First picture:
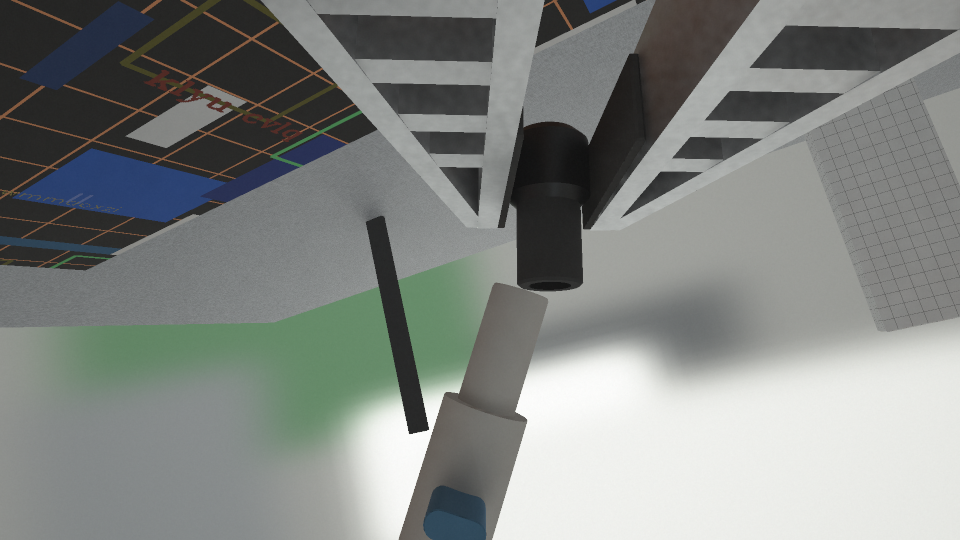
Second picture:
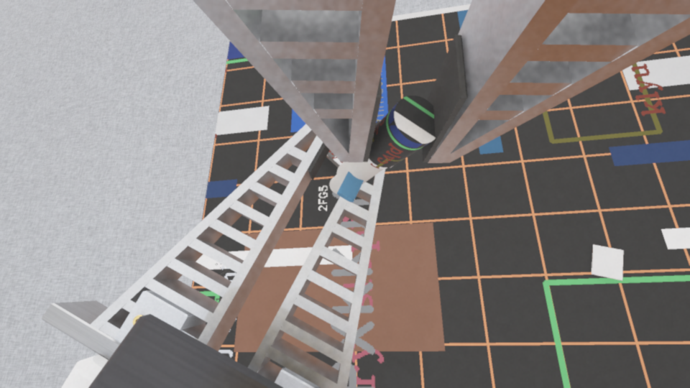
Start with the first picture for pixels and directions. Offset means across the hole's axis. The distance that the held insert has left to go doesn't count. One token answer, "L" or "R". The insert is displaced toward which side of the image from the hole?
L
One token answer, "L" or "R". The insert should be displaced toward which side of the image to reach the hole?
R
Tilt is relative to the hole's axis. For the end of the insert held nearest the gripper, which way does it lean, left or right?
left
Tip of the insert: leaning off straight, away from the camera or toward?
Toward
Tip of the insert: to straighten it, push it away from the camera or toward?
Away
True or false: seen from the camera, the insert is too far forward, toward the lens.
True
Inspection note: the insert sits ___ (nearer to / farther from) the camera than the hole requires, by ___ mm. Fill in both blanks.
Nearer to, 29 mm
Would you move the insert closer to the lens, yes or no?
No
